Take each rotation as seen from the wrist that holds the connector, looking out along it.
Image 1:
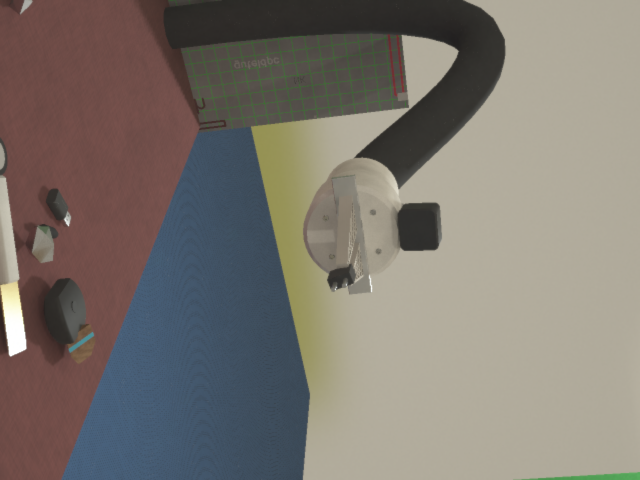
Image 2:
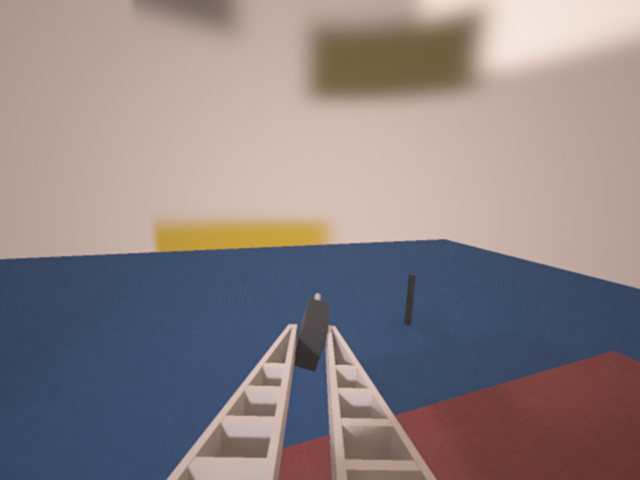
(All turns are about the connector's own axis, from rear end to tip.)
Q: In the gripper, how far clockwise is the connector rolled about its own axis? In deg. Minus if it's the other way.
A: 14
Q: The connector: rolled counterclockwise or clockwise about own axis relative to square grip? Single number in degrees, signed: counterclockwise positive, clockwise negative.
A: -14
